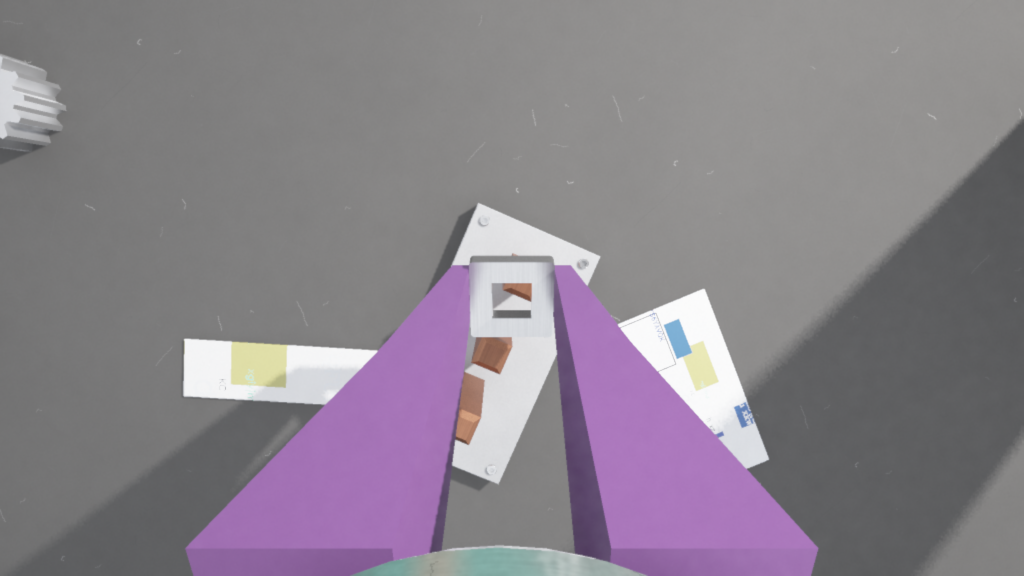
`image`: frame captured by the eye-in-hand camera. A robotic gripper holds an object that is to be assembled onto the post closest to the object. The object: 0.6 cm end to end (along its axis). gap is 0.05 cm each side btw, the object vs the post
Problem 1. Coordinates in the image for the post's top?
[524, 282]
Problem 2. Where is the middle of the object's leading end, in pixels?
[511, 292]
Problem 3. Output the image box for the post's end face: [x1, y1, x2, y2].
[510, 268, 537, 295]
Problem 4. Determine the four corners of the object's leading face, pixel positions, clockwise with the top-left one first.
[469, 254], [553, 255], [551, 328], [472, 328]
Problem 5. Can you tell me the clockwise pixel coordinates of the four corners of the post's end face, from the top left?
[518, 268], [537, 277], [529, 295], [510, 287]
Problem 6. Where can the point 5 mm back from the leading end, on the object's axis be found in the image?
[511, 300]
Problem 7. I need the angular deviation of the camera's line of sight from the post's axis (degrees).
6°
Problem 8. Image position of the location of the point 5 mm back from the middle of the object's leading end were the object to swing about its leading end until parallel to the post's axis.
[512, 294]
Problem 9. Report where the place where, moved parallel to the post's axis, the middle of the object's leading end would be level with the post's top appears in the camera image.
[510, 286]
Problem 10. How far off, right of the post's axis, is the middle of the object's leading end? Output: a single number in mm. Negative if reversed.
-4
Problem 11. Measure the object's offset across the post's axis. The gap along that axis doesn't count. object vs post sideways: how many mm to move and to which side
4 mm, right
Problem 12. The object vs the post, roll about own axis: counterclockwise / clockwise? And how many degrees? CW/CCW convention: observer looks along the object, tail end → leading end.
counterclockwise, 24°
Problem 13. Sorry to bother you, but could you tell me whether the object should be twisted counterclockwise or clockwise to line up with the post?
Clockwise
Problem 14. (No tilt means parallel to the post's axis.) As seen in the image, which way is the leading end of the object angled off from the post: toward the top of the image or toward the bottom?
top
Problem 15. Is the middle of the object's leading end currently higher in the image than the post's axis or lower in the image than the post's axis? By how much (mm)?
lower, 1 mm
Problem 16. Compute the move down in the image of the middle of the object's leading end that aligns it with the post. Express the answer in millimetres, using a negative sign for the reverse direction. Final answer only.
-1
